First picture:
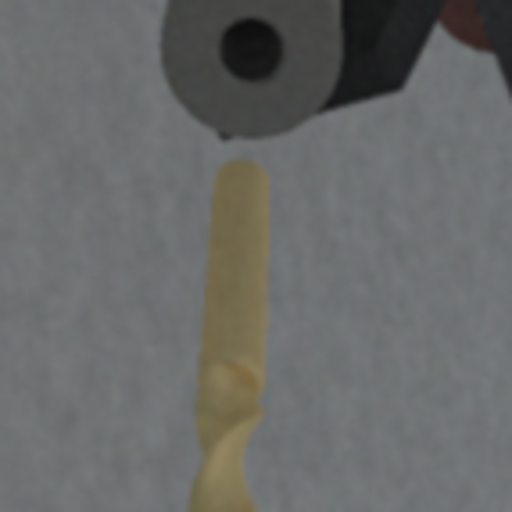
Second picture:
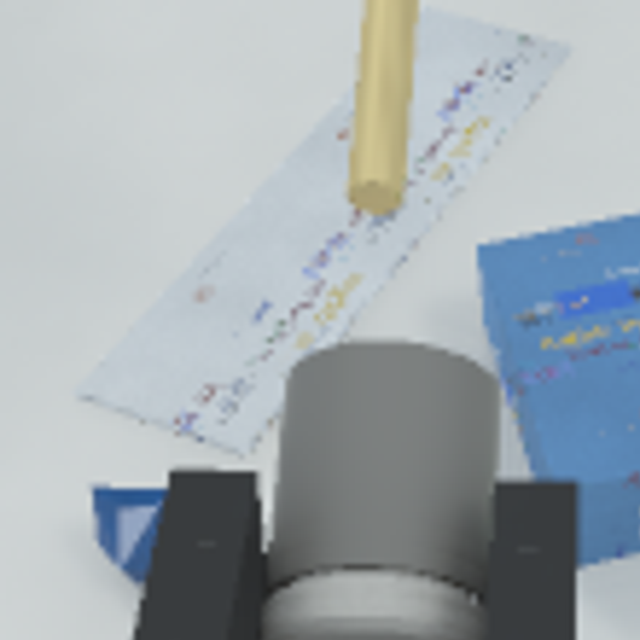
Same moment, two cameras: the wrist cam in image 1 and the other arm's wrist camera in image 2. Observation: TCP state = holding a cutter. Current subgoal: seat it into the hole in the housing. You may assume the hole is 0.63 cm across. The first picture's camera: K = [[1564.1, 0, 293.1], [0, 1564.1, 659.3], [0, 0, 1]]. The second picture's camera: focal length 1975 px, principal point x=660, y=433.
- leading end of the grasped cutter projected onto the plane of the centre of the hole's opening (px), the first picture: x=246, y=89
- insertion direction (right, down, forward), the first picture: [0.00, -0.69, 0.72]
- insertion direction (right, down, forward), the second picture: [0.00, 0.89, -0.45]
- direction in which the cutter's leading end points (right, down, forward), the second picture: [-0.01, 0.89, -0.45]
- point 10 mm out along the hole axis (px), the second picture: x=401, y=287
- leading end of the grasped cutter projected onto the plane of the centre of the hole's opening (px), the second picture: x=358, y=402
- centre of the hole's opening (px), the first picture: x=251, y=52
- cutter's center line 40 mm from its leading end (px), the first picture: x=227, y=443
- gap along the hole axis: 19.8 mm
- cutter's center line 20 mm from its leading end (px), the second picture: x=390, y=20
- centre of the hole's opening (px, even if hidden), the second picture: x=394, y=392
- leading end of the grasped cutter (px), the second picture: x=375, y=202
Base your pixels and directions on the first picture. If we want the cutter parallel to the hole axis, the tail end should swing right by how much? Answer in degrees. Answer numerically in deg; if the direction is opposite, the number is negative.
0
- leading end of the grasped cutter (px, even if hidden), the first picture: x=241, y=182
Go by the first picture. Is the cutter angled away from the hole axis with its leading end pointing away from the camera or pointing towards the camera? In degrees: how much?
0°
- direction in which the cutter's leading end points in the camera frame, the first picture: [0.00, -0.69, 0.73]
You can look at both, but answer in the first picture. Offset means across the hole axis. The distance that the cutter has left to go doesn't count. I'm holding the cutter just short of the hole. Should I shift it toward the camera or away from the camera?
I should shift it toward the camera.
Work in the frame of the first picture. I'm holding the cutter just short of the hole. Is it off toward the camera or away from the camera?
It's off away from the camera.
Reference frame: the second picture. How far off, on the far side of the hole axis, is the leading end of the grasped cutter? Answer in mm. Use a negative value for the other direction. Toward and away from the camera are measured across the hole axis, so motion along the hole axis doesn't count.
2.4
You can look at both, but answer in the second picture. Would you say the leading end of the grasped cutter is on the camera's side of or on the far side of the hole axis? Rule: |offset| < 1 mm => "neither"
far side
